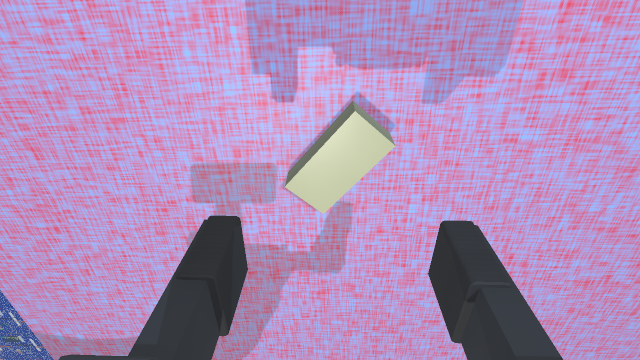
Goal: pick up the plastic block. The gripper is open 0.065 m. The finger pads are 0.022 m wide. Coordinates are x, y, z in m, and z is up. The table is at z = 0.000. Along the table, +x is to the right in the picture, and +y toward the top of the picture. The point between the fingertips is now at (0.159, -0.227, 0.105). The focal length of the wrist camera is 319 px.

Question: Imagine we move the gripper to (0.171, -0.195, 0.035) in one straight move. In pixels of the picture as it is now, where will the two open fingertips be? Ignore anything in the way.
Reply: (295, 98) and (429, 100)

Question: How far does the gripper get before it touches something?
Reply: All the way
